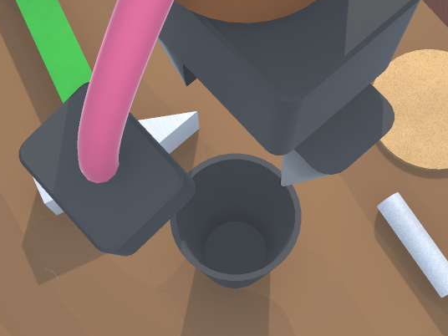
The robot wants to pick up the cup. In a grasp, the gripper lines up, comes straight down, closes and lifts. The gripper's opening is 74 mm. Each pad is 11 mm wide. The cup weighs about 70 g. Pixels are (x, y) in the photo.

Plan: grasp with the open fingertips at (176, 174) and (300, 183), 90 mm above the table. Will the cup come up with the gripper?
No.
